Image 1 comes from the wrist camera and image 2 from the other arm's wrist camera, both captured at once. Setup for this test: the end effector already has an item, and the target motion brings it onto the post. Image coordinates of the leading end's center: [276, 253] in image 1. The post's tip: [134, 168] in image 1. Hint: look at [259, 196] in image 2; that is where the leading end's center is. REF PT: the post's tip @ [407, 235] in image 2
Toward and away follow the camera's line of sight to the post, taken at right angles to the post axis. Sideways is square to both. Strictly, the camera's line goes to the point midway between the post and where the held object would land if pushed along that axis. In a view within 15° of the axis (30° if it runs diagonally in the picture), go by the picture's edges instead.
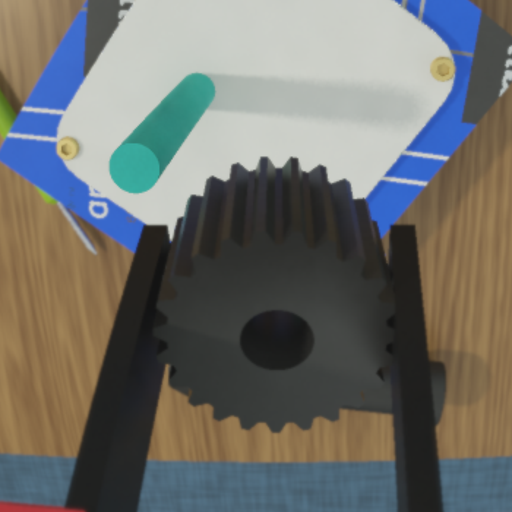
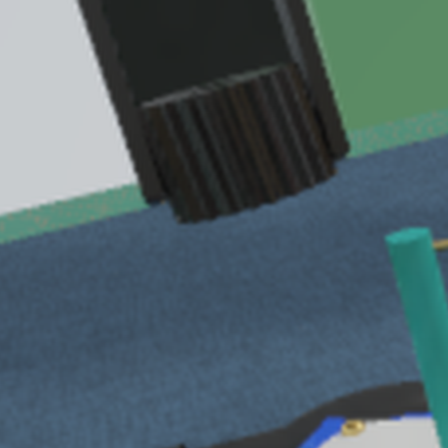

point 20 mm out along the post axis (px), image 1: [99, 212]
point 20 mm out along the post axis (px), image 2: [383, 139]
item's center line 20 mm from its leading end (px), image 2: [220, 98]
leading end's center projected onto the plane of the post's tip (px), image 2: [277, 257]
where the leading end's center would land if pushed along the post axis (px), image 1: [282, 221]
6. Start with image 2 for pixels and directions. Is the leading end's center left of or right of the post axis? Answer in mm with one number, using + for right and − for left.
-26
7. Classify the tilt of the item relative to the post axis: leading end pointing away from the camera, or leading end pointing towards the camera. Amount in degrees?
towards, 5°
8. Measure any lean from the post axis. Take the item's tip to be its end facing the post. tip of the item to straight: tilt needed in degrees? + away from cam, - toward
+5°
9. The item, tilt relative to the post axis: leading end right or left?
right
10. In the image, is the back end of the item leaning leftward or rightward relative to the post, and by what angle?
Leftward, 5°
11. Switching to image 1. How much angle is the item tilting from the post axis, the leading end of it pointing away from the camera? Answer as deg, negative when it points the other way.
-3
